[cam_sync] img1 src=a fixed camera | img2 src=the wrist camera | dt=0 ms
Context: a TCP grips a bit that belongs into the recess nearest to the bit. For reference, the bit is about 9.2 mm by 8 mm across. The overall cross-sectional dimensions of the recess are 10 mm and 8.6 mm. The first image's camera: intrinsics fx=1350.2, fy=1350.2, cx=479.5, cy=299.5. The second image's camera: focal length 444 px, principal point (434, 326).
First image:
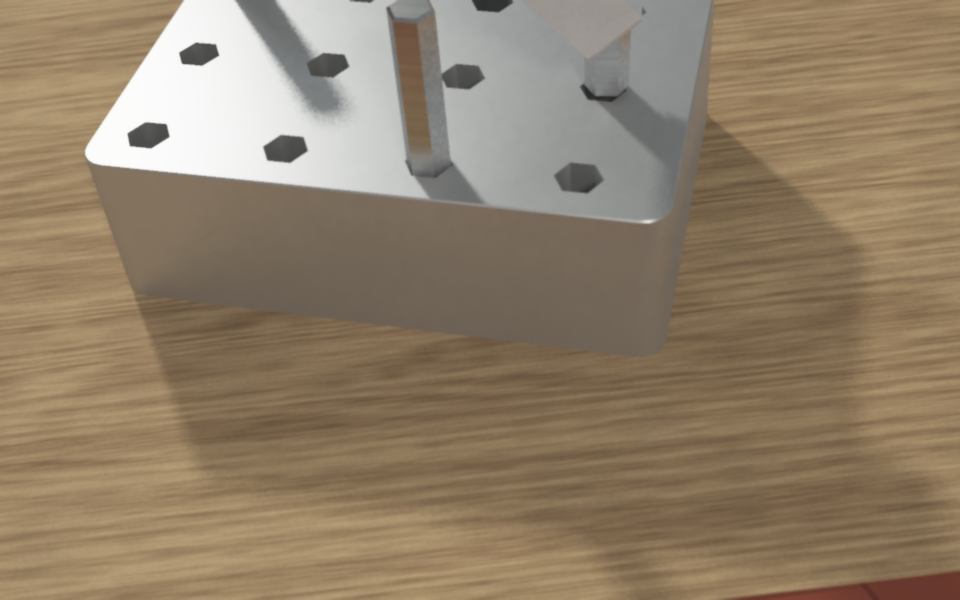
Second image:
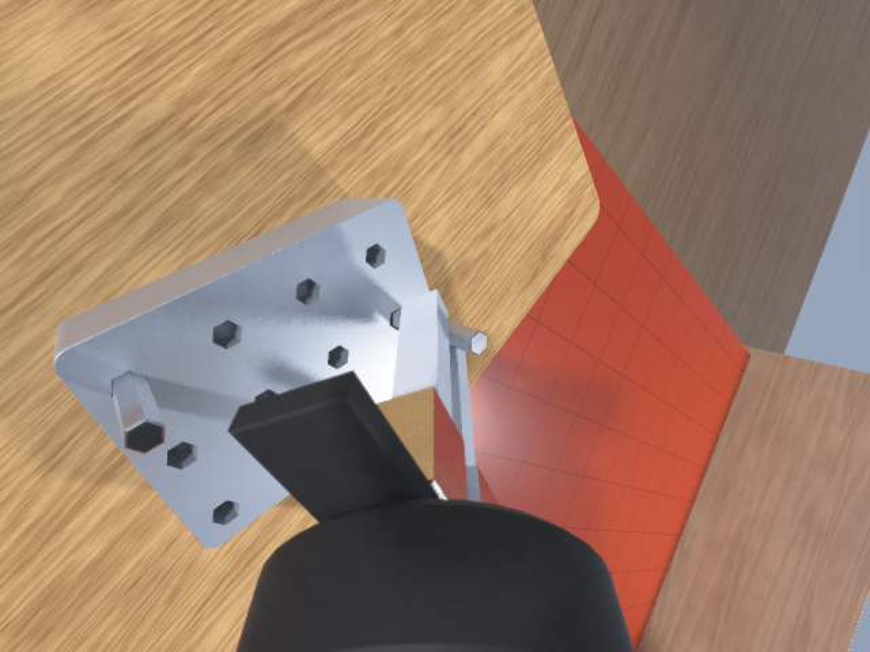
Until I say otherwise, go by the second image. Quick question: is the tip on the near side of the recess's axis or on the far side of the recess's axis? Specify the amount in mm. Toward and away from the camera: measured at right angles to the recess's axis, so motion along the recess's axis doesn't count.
far side, 0.3 mm
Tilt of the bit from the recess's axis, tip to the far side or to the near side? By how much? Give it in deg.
far side, 1°
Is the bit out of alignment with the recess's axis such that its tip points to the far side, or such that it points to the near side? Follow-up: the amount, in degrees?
far side, 1°
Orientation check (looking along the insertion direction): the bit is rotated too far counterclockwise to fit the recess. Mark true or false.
True
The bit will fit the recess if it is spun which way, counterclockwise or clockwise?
clockwise
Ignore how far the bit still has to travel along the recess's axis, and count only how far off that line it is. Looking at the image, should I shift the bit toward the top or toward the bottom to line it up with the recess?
Shift it toward the bottom of the image.
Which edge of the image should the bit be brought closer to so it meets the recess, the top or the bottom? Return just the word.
bottom
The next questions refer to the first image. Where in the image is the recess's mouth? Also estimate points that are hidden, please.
(603, 88)
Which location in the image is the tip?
(606, 87)
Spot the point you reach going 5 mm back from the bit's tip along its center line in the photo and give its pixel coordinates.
(607, 66)
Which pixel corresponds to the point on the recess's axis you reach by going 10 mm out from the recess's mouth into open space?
(603, 48)
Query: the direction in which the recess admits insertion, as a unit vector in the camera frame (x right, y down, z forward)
[0.07, 0.70, 0.71]
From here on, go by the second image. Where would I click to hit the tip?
(400, 318)
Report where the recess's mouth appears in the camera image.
(398, 319)
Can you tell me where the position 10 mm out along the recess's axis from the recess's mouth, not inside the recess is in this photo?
(412, 324)
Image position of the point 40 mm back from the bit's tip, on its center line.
(464, 338)
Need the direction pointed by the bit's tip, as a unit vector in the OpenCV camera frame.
[-0.62, -0.19, 0.76]
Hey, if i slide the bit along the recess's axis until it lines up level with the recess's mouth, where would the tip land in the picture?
(399, 317)
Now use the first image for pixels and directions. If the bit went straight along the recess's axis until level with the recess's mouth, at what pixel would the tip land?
(606, 88)
